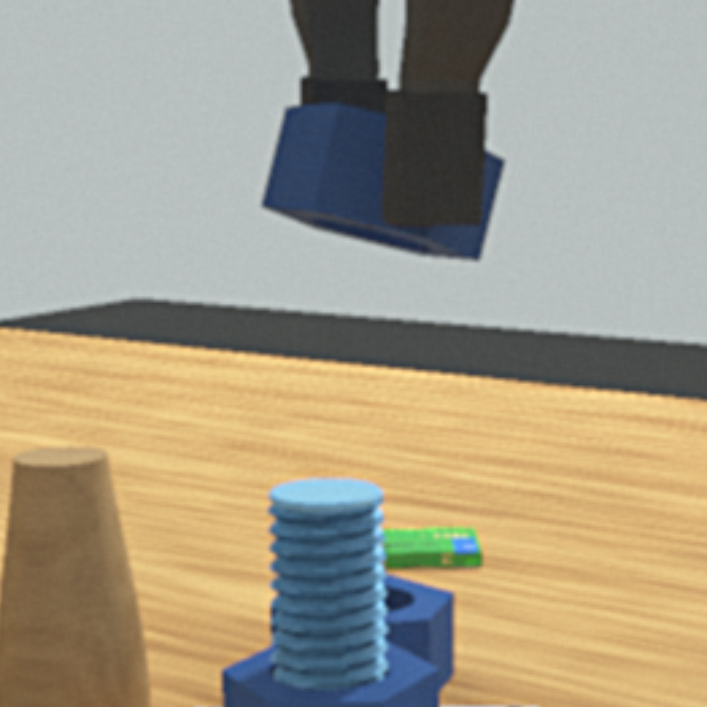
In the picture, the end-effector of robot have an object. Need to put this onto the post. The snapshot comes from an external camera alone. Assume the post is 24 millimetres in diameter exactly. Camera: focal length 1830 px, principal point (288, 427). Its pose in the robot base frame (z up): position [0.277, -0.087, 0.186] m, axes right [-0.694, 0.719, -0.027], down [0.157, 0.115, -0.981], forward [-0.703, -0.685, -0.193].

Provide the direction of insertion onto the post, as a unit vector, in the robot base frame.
[0.00, 0.00, -1.00]
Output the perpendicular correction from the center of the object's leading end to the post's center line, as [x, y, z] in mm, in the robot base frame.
[8.6, -5.5, 0.0]
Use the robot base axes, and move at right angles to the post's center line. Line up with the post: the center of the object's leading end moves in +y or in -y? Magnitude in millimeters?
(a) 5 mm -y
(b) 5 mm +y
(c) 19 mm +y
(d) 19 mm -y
a
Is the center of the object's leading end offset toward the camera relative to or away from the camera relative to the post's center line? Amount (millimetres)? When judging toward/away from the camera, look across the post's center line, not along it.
Hard to tell from this view: probably between 1 mm away and 11 mm away. A closer look or another angle would help.
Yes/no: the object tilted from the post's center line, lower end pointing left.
yes
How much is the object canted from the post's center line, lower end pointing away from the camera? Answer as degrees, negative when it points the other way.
-10
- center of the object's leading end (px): (369, 234)
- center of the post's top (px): (325, 490)
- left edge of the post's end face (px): (271, 491)
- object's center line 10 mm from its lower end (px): (382, 184)
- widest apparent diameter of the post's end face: 108 px
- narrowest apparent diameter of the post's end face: 25 px
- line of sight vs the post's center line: 77°
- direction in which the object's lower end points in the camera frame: [-0.24, 0.97, 0.02]
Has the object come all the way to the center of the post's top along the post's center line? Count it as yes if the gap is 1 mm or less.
no
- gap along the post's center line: 51 mm
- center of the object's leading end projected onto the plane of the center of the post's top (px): (374, 486)
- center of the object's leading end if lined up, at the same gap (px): (319, 237)
